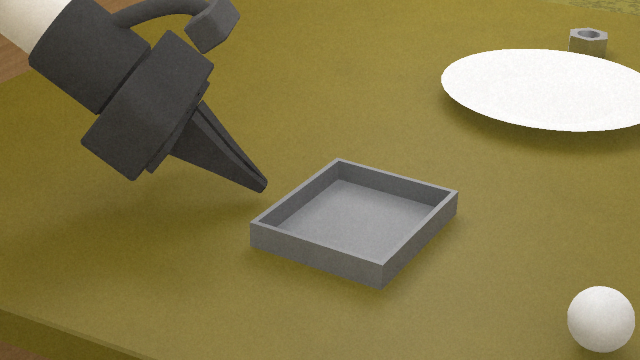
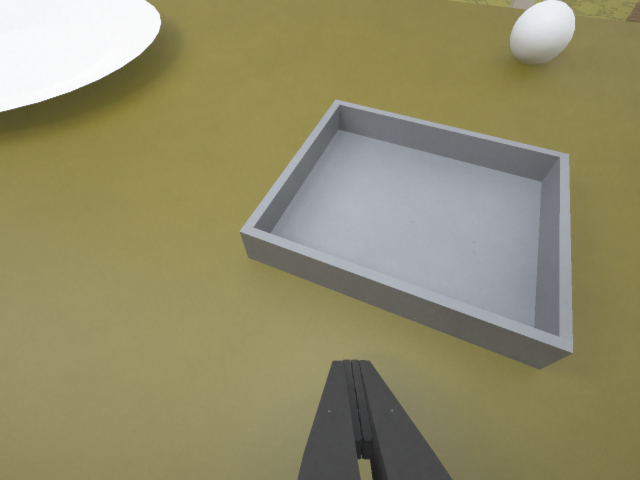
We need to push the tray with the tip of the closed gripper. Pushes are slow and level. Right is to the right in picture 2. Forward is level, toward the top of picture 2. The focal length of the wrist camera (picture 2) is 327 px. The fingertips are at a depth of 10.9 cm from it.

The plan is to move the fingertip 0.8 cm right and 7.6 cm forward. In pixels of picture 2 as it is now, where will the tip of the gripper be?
(359, 199)

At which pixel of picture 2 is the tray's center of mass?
(412, 209)

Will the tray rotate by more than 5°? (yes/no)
yes

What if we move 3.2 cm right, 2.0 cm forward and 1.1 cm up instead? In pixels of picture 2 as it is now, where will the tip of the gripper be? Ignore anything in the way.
(442, 296)
